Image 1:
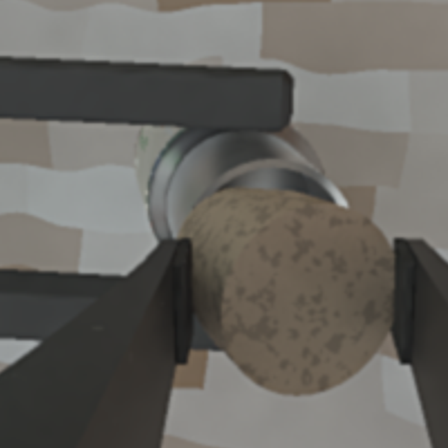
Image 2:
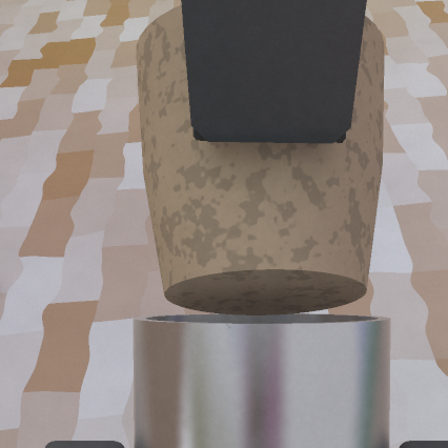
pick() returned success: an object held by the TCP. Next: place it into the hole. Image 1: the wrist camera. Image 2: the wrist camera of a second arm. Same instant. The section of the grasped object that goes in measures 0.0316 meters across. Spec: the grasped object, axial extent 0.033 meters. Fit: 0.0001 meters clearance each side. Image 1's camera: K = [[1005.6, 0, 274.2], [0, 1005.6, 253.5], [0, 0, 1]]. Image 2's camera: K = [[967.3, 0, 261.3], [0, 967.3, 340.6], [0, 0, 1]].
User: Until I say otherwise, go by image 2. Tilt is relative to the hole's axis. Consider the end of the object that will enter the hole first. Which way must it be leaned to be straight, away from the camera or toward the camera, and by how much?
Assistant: Away from the camera, 13.9°
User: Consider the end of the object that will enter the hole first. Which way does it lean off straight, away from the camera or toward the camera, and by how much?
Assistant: Toward the camera, 13.9°
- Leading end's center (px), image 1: [236, 252]
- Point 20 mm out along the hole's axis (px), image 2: [261, 170]
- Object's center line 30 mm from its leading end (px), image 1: [305, 296]
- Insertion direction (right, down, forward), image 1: [-0.19, -0.28, 0.94]
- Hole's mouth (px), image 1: [270, 245]
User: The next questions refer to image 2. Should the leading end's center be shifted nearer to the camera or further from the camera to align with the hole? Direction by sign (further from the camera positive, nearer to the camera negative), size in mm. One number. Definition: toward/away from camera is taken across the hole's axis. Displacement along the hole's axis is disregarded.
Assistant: 7.4
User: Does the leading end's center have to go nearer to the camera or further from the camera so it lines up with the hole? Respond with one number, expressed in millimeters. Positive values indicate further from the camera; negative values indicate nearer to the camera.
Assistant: 7.4
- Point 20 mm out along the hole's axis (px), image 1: [291, 275]
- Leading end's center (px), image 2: [265, 294]
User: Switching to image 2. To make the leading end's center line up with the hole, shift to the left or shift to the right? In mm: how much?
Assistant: Left, 0.5 mm
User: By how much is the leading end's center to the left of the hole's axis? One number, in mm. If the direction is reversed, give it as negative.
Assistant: -0.5
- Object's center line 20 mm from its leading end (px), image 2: [262, 147]
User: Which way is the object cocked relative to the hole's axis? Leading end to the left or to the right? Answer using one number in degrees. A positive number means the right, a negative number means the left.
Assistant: 1.3
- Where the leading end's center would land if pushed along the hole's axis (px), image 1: [233, 248]
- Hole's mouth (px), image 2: [261, 317]
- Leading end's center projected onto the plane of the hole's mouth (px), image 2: [265, 320]
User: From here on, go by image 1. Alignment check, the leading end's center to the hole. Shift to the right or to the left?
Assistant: Right
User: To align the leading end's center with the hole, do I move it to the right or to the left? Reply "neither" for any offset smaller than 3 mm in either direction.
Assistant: Right
